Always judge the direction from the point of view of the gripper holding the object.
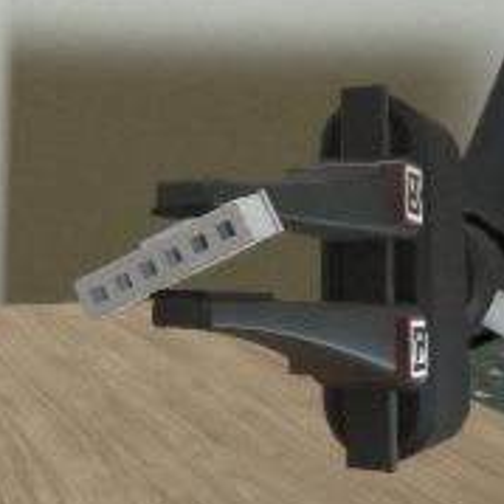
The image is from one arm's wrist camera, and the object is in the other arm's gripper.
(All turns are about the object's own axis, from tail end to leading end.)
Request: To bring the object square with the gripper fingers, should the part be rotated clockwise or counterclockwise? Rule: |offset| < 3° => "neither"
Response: Counterclockwise
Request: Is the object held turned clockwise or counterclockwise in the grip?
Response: Clockwise
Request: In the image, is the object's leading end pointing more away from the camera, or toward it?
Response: Toward
